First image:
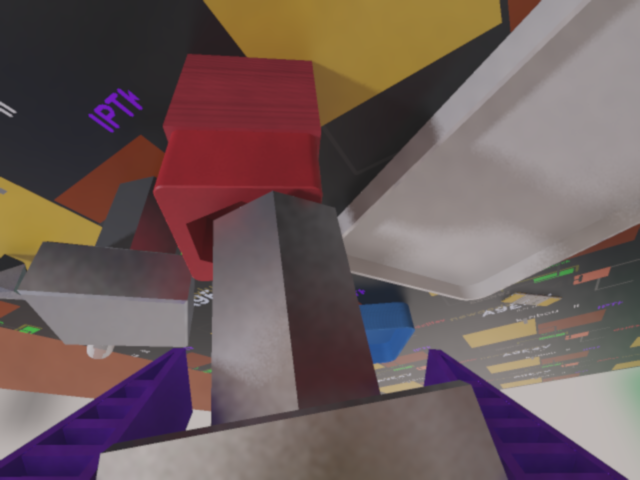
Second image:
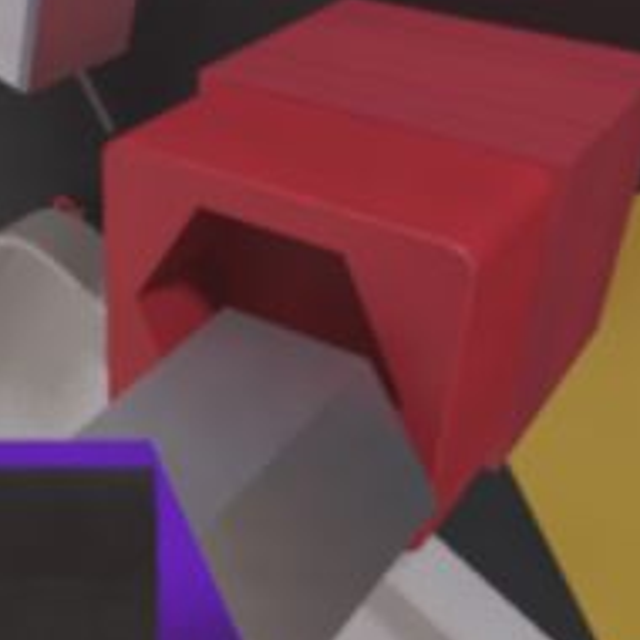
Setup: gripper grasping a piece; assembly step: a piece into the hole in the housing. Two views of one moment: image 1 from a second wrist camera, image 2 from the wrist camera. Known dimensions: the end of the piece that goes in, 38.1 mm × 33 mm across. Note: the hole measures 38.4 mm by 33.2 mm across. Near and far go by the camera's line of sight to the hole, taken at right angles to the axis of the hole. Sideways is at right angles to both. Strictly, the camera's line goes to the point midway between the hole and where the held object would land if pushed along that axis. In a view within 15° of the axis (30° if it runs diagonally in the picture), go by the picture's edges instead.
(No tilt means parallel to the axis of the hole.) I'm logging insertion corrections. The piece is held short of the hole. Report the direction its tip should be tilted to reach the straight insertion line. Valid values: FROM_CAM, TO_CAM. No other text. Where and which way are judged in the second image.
FROM_CAM
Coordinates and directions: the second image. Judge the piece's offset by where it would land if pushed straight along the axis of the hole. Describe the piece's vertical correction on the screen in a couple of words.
Move it up
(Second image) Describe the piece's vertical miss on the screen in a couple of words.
Too far down
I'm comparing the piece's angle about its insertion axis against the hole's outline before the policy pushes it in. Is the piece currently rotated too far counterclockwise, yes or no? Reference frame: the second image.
Yes.
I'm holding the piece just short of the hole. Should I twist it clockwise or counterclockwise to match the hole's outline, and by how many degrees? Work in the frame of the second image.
Clockwise, 3 degrees.
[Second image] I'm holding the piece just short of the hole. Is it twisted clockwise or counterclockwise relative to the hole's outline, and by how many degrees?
Counterclockwise, 3 degrees.
